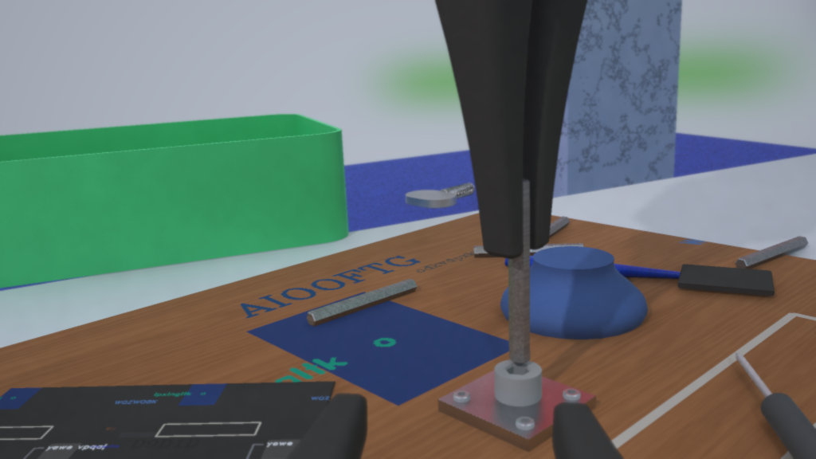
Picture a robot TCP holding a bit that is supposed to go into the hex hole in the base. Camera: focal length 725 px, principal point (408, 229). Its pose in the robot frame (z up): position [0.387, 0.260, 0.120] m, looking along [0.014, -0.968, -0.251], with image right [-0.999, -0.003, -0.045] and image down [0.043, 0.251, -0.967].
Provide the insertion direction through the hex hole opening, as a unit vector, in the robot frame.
[0.00, 0.00, -1.00]
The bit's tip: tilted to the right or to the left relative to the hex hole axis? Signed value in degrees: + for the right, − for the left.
0
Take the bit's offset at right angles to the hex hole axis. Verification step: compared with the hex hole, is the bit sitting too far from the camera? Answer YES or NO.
YES
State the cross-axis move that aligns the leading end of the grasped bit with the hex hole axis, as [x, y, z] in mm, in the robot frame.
[1.1, 3.7, 0.0]
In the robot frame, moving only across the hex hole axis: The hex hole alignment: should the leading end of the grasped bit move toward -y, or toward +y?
+y
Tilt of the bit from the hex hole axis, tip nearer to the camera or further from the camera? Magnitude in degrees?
0°
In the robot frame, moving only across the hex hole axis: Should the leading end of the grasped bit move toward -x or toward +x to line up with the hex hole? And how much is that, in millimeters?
+x, 1 mm
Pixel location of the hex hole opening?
(517, 369)
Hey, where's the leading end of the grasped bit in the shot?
(519, 360)
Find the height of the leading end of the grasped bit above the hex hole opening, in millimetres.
1 mm
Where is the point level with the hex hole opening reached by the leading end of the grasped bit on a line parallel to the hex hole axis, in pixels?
(519, 364)
